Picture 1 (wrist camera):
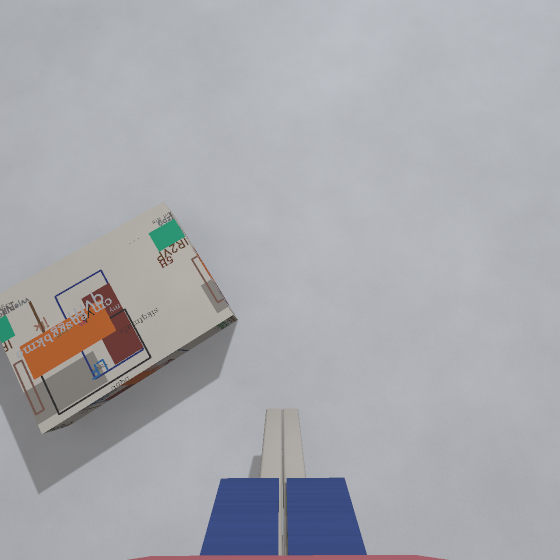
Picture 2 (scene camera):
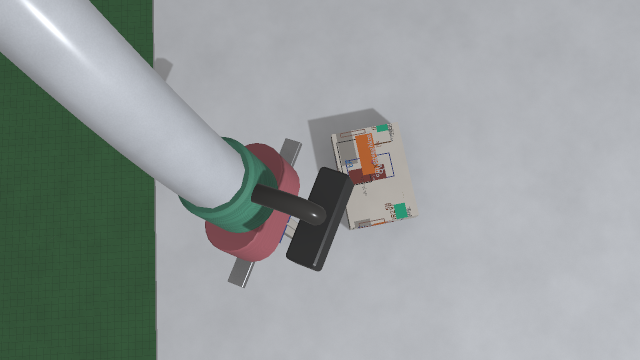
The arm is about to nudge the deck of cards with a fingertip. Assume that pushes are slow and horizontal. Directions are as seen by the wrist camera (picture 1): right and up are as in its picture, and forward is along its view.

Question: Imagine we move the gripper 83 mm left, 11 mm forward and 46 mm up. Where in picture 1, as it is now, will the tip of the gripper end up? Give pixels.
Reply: (109, 313)

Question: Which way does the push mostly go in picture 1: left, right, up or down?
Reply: left

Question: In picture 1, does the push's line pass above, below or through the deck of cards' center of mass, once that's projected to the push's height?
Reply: Through it

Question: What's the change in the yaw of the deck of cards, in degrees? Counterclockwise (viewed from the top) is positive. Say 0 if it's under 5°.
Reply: 0
